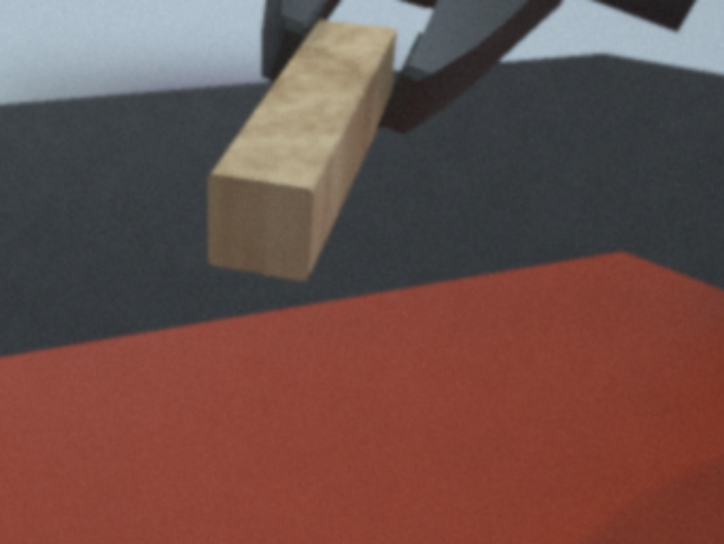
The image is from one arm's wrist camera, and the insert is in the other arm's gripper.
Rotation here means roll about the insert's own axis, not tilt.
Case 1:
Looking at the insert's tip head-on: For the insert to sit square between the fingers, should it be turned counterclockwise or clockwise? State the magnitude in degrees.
clockwise, 16.2°
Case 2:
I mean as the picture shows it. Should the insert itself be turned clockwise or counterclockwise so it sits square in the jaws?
clockwise
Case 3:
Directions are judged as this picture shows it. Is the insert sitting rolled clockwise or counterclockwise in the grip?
counterclockwise
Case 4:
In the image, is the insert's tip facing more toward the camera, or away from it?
toward
